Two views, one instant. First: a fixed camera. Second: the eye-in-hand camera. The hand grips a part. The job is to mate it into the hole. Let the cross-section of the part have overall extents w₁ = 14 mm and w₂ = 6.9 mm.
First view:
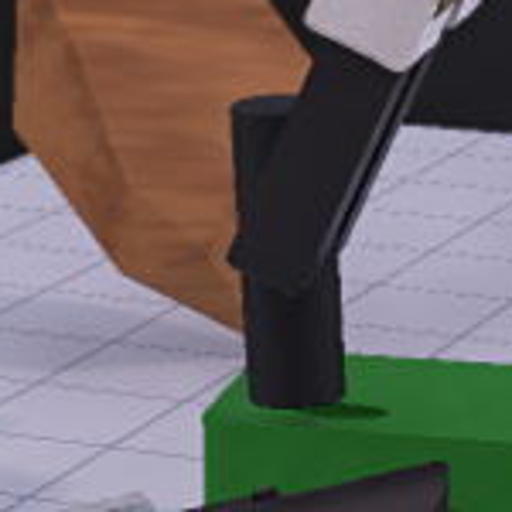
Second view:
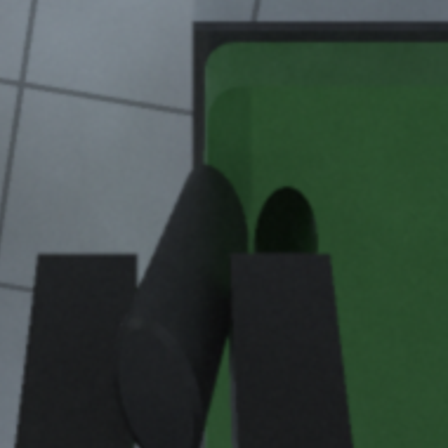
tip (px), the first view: [297, 401]
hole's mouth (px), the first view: [340, 410]
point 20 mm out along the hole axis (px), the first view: [340, 276]
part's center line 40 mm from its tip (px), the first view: [282, 133]
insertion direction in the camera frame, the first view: [0.00, 0.94, 0.35]
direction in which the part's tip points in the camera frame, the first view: [0.05, 0.89, 0.46]
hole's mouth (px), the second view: [285, 245]
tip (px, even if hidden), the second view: [216, 220]
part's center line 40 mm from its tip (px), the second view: [164, 374]
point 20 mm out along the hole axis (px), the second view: [300, 316]
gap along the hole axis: 3.5 mm
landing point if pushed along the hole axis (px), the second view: [215, 210]
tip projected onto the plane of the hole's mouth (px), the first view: [297, 424]

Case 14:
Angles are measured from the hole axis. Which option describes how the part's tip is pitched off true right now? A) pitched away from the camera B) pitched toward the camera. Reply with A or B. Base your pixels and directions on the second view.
A

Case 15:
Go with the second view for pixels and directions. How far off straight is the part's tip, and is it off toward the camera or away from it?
2°, away from the camera

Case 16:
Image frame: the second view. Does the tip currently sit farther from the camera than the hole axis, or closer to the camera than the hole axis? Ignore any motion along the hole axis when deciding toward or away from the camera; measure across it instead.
closer

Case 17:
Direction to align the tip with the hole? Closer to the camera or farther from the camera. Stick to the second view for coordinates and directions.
farther

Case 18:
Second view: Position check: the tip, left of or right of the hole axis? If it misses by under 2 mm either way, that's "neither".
left

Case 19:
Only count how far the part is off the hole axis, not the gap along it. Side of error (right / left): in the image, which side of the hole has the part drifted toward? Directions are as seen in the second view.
Left

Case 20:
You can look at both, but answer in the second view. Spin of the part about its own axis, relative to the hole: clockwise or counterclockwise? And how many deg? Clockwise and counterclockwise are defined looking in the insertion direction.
counterclockwise, 14 deg

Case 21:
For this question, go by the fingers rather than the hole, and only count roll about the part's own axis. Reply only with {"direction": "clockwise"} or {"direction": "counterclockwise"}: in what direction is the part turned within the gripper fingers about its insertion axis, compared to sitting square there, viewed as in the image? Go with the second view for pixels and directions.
{"direction": "counterclockwise"}

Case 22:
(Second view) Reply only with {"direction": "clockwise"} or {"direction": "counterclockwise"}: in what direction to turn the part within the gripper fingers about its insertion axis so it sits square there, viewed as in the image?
{"direction": "clockwise"}
